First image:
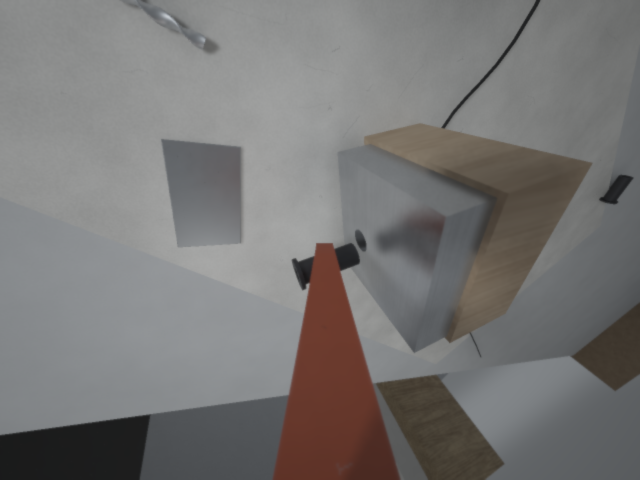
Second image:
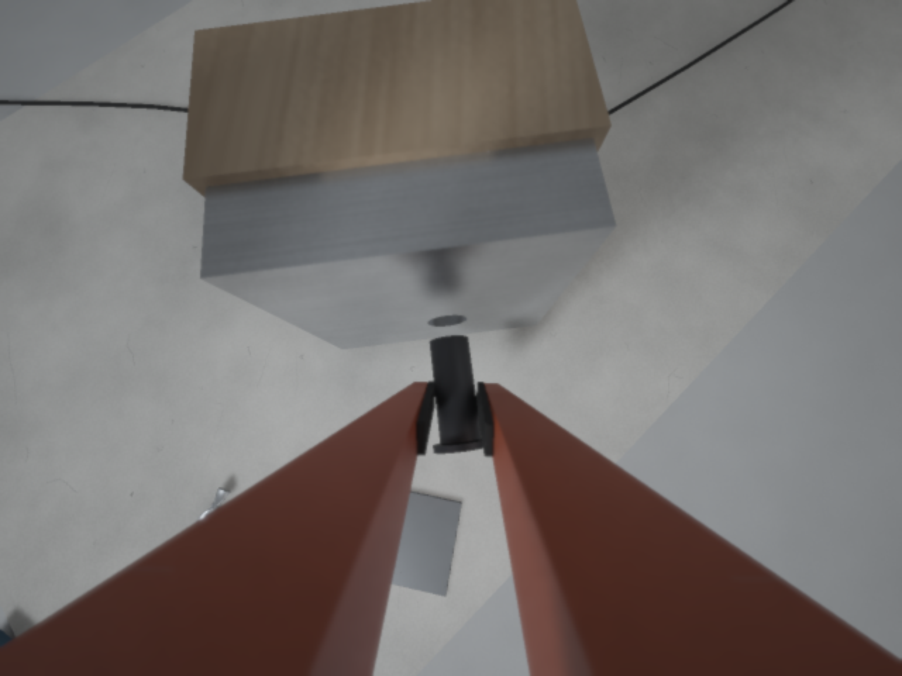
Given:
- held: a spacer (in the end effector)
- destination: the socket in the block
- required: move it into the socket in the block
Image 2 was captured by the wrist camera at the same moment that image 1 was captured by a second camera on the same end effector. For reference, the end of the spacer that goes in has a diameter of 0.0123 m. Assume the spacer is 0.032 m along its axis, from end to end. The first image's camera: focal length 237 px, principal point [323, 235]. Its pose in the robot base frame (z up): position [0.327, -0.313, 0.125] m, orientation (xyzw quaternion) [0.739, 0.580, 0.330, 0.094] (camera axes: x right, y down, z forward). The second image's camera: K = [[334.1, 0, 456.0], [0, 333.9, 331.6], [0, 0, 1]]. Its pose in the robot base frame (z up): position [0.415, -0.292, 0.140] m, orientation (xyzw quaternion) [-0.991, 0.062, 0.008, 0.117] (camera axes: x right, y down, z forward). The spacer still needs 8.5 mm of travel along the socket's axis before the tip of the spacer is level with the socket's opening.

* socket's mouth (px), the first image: [360, 240]
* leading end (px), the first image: [354, 253]
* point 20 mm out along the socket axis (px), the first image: [328, 251]
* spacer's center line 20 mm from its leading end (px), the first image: [319, 266]
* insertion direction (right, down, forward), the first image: [0.92, -0.31, 0.24]
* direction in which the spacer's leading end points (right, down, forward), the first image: [0.92, -0.31, 0.24]
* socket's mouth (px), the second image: [447, 321]
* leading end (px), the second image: [448, 340]
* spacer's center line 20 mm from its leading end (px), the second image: [456, 405]
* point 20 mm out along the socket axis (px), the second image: [454, 379]
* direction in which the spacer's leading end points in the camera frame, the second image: [-0.12, -0.97, 0.23]
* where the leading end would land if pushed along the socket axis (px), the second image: [445, 314]
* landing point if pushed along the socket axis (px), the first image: [368, 248]
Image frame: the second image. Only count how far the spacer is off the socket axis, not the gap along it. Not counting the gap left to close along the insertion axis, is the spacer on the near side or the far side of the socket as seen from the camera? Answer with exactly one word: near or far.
near
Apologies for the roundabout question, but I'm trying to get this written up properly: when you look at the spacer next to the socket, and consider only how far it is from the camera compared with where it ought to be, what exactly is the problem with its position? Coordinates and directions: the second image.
It's too close to the camera
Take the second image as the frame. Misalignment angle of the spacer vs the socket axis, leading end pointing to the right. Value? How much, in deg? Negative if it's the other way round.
0
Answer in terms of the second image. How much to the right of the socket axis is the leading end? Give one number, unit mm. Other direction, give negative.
0
